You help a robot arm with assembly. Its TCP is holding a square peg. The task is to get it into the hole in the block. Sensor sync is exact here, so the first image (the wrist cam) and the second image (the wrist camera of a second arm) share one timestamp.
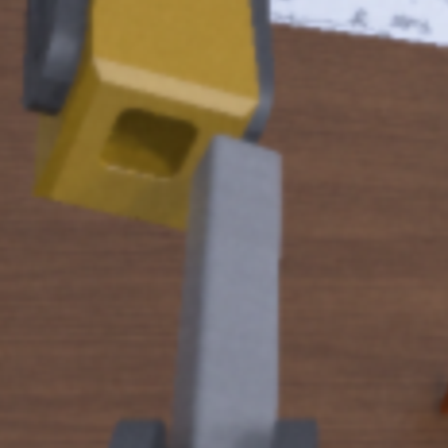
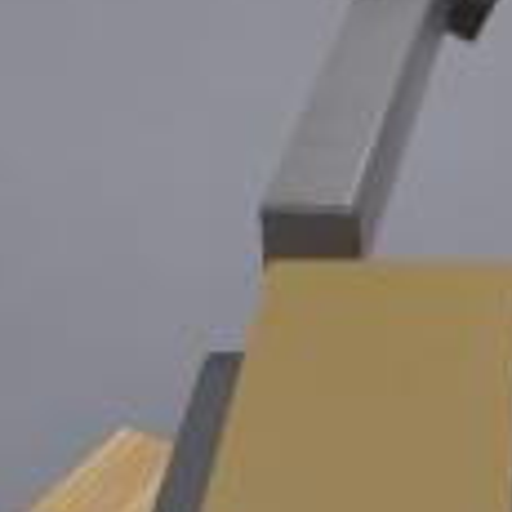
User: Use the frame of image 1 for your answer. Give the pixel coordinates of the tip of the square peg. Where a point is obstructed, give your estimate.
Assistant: (235, 166)
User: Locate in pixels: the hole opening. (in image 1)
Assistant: (149, 145)
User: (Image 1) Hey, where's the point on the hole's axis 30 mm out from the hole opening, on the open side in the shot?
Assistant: (151, 295)
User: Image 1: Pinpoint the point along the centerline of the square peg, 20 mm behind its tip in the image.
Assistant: (231, 263)
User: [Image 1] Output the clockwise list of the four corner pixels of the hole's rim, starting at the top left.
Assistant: (123, 105), (202, 125), (173, 182), (96, 164)
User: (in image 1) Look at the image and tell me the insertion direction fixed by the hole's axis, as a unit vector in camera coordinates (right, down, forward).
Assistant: [-0.15, -0.65, 0.75]
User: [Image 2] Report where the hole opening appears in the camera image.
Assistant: (409, 337)
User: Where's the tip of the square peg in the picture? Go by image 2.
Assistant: (309, 248)
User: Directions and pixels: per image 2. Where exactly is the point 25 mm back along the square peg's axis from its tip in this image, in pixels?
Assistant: (361, 115)
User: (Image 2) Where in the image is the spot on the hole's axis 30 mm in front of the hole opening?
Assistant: (435, 164)
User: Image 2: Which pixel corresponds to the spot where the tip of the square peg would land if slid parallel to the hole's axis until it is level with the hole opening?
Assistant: (298, 292)
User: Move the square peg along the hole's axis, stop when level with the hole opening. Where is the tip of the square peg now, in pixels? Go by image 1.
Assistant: (233, 134)
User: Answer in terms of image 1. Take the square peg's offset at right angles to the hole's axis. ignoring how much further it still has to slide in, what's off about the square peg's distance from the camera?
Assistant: it's too close
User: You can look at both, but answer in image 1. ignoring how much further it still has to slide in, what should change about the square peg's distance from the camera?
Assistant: make it farther
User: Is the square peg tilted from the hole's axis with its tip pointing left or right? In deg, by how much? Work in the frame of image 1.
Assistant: 5° right
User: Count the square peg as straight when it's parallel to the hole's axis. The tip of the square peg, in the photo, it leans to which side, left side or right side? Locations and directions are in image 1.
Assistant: right
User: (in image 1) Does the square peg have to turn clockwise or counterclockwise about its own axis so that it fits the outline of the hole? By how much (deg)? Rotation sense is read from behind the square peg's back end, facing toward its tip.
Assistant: 1° counterclockwise
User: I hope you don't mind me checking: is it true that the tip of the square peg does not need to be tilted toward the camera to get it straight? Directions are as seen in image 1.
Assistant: No
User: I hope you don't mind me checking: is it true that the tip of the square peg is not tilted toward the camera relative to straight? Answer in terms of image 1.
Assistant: Yes
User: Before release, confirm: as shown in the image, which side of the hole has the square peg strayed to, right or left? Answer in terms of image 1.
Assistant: Right
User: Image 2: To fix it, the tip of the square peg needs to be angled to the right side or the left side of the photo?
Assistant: It needs to be angled to the right side.
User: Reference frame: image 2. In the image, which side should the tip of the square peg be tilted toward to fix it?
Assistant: Right
